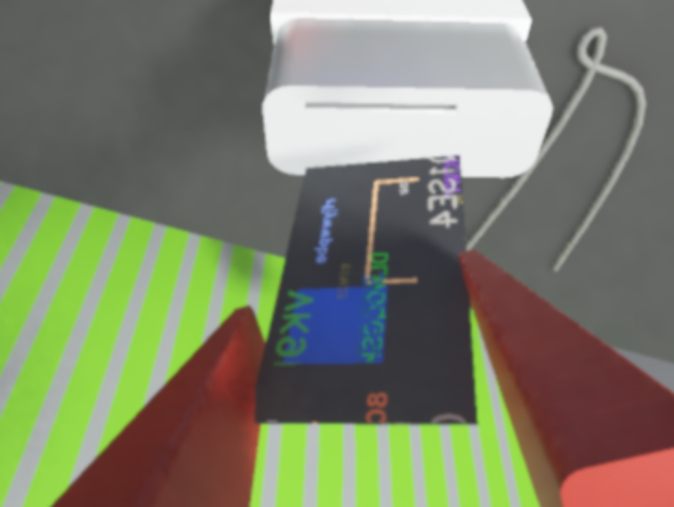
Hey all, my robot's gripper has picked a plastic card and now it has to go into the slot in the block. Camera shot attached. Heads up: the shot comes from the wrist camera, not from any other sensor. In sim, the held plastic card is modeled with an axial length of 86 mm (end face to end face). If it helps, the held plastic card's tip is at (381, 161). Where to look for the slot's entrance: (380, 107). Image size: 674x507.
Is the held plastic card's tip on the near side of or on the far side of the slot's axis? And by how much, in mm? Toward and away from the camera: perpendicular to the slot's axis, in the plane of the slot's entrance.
5.7 mm to the far side
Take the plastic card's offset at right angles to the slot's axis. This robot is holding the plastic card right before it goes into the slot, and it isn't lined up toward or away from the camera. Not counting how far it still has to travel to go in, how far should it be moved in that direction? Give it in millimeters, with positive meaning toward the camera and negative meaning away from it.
+5.7 mm
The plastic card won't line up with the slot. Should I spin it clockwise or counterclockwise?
Spin it 14° clockwise.
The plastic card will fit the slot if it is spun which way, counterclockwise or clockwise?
clockwise
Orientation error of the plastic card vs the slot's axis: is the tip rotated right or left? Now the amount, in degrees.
6° right
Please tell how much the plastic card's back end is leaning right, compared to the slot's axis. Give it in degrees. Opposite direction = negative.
-6
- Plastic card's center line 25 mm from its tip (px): (376, 217)
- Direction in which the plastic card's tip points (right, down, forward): [0.08, -0.66, 0.75]
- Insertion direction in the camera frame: [-0.02, -0.66, 0.75]
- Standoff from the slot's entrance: 22.4 mm
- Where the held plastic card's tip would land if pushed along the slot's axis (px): (378, 119)
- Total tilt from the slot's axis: 6°
